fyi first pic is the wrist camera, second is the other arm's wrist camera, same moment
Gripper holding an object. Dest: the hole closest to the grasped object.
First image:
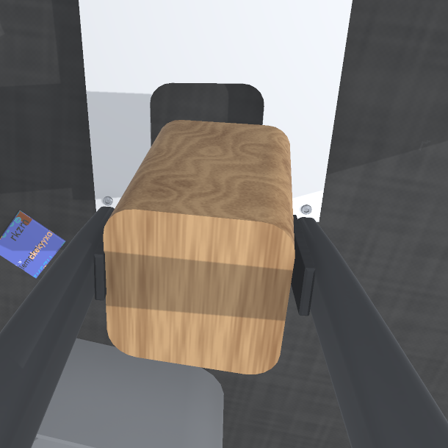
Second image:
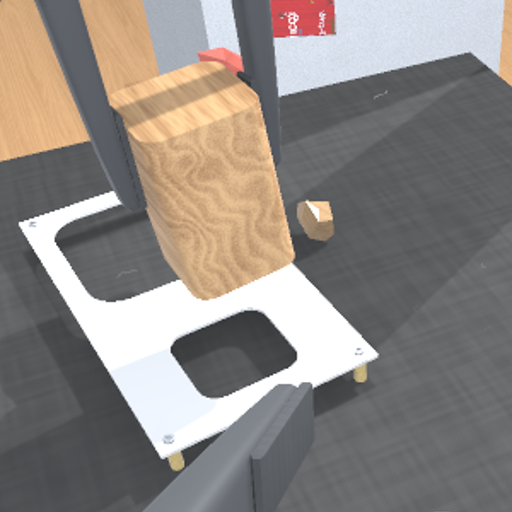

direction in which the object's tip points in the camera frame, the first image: [0.23, -0.46, 0.86]
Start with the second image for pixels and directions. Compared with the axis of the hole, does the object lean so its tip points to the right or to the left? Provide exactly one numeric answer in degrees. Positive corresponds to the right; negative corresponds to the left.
5
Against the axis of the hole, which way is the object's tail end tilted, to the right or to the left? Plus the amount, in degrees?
left, 5°
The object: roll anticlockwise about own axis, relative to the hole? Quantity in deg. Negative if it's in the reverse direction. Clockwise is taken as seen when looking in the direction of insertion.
-1
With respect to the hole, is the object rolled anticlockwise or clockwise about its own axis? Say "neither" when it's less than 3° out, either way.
neither
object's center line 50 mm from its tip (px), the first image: (198, 272)
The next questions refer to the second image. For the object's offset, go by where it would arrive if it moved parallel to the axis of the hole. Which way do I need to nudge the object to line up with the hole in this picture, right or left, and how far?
Left, 5.5 mm
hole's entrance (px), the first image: (205, 137)
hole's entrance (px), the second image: (233, 350)
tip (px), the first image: (219, 184)
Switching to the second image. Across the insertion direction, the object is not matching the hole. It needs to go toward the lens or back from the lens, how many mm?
Toward the lens, 3.8 mm.
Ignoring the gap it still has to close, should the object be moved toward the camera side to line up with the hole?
Yes
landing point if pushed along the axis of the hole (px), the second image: (246, 341)
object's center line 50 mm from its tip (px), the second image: (189, 127)
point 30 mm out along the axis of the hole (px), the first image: (200, 171)
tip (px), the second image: (228, 254)
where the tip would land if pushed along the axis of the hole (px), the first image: (222, 133)
